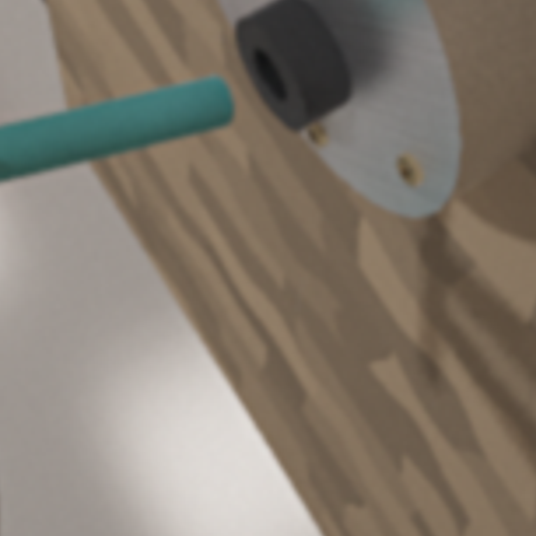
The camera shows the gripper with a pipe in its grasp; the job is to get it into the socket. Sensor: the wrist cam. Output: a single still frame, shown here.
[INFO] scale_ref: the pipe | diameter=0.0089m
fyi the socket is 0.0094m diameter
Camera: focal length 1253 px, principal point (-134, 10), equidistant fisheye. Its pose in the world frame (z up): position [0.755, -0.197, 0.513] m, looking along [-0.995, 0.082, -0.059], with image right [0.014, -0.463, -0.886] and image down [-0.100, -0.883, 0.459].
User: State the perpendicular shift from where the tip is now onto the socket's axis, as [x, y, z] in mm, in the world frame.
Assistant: [6.7, 0.5, 0.0]
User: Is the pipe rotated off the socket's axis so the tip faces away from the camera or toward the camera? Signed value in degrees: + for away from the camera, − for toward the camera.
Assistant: +14
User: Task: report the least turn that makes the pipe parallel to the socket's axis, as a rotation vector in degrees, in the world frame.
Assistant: [15, -12, 0]
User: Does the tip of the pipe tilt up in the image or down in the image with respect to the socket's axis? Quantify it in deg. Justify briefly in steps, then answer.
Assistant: Tip at (220, 101)
30 mm back along its center line: (57, 140)
If it were straight, that would be at (63, 188)
The difference has a component of 44.3 px up in the image
At about 6.27 px/mm, that's 44.3 / 6.27 = 7.1 mm
Its rear end leans asin(7.1 / 30) = 14° that way, so its tip points down in the image
=> Down, 14 deg
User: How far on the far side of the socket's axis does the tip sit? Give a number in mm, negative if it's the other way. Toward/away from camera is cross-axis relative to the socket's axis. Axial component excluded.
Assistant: +6.7
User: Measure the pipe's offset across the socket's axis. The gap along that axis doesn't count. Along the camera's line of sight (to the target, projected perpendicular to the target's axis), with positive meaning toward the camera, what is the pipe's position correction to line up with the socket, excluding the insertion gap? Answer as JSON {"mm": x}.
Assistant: {"mm": 6.7}
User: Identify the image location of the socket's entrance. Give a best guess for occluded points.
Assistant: (269, 75)
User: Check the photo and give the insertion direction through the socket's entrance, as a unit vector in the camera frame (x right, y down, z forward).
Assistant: [0.89, -0.46, 0.06]
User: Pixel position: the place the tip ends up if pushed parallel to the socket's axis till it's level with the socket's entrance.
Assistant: (257, 80)
